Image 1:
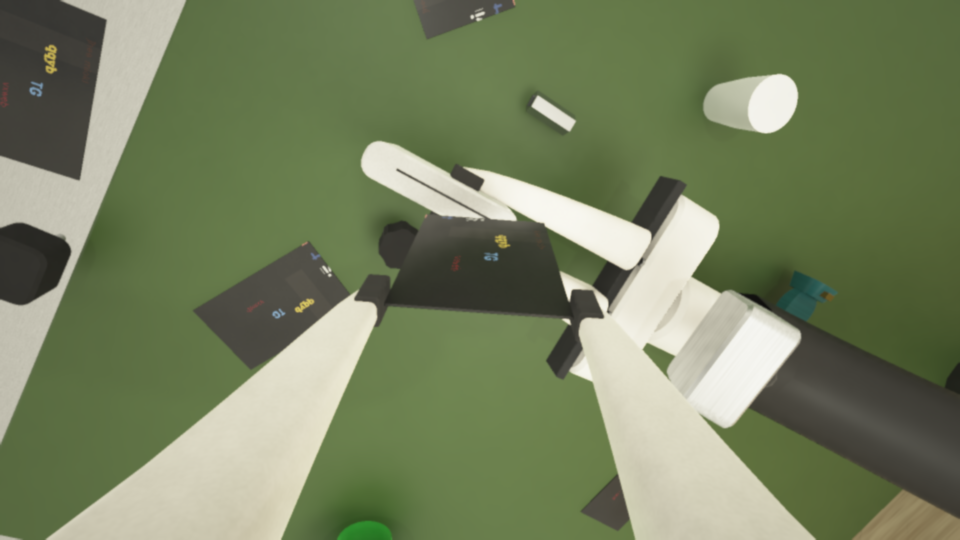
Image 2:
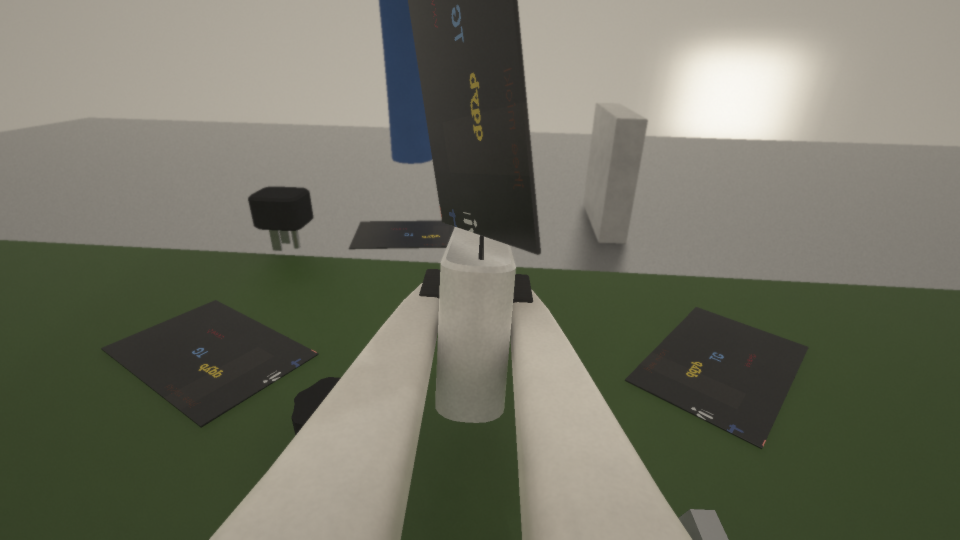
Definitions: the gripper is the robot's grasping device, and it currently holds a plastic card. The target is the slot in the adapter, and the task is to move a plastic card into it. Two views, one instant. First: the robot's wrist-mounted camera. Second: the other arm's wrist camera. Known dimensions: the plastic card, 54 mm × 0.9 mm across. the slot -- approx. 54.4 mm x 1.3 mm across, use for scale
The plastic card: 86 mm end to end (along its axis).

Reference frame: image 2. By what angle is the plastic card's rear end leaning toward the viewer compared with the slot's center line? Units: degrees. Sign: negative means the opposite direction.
2
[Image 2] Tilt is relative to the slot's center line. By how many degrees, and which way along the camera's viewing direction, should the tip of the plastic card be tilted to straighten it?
2° toward the camera
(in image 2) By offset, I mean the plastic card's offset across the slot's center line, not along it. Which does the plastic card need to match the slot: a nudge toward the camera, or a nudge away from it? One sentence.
It needs a nudge away from the camera.
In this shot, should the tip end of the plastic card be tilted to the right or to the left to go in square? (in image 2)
It should be tilted to the left.
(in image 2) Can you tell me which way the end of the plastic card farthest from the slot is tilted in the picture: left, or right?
Left
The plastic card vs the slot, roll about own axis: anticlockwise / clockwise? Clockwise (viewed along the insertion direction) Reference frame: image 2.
Anticlockwise
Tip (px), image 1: (485, 219)
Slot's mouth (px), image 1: (449, 198)
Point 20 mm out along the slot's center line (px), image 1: (448, 202)
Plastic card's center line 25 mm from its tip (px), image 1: (484, 237)
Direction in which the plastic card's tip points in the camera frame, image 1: [0.03, -0.41, 0.91]
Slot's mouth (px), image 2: (481, 237)
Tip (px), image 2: (480, 235)
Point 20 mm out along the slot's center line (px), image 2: (486, 165)
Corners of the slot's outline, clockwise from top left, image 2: (480, 223), (484, 223), (483, 258), (478, 258)
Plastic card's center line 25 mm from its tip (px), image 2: (466, 127)
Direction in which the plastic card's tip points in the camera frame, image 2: [0.13, 0.95, 0.28]
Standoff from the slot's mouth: 4.1 mm
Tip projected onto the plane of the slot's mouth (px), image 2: (479, 251)
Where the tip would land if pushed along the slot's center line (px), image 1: (484, 218)
